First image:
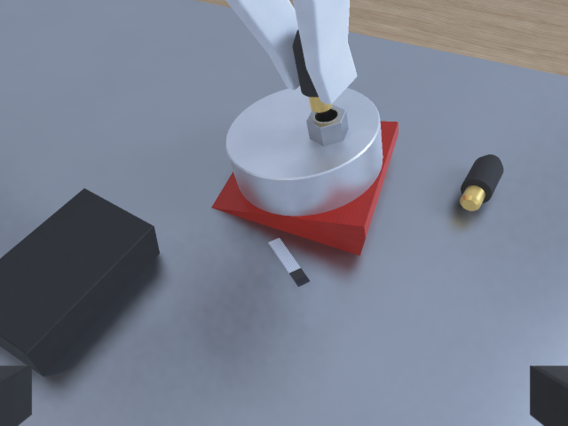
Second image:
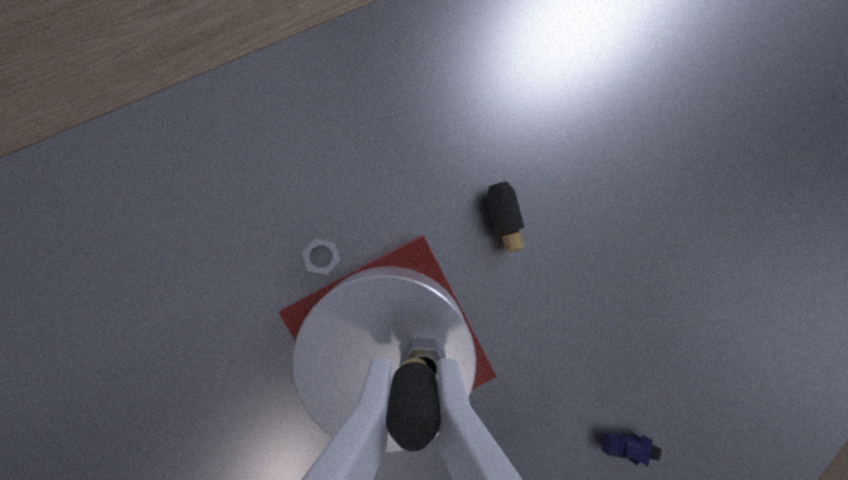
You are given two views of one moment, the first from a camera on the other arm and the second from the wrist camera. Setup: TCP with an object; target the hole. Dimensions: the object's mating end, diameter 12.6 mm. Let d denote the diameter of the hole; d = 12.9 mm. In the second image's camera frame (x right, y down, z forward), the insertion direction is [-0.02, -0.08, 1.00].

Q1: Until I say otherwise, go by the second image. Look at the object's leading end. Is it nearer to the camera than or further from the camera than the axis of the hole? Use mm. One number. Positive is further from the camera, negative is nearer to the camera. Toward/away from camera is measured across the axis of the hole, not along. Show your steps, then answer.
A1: The second image: leading end at [414, 369], hole at [423, 369]
The first image: leading end at [321, 108], hole at [326, 115]
Let g be the gap along the axis, d the offset away from the second image's camera, and s the offset to the right in the second image
s ≈ -4.2 mm
In the second image it looks -0.4 mm out along the axis: 0.43 g + 0.9 d + 0.03 s = -0.4
In the first image it looks 4.1 mm out along the axis: 0.83 g - 0.37 d - 0.42 s = 4.1
Solving: g = 2.2 mm, d = -1.4 mm
Final answer: -1.4
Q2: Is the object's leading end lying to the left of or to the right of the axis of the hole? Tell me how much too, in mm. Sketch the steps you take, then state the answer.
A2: Leading end at [414, 369], hole at [423, 369]
Gap along the axis ≈ 2.1 mm
Pushed straight in, it lands at [414, 366]
Its miss has a component of 8.9 px to the left
Scale that way ≈ 2.11 px/mm
Offset = 8.9 / 2.11 = 4.2 mm
Final answer: left, 4.2 mm
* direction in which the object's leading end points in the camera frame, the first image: [0.20, 0.70, 0.69]
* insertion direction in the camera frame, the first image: [0.19, 0.69, 0.69]
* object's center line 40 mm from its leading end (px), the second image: [413, 420]
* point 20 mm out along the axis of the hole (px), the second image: [424, 391]
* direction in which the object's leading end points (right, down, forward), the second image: [-0.02, -0.08, 1.00]
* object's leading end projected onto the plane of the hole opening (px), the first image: [322, 112]
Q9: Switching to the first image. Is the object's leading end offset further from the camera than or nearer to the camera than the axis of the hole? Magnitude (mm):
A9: further, 4.1 mm
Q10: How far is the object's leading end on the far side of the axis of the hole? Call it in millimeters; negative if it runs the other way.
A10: 4.1
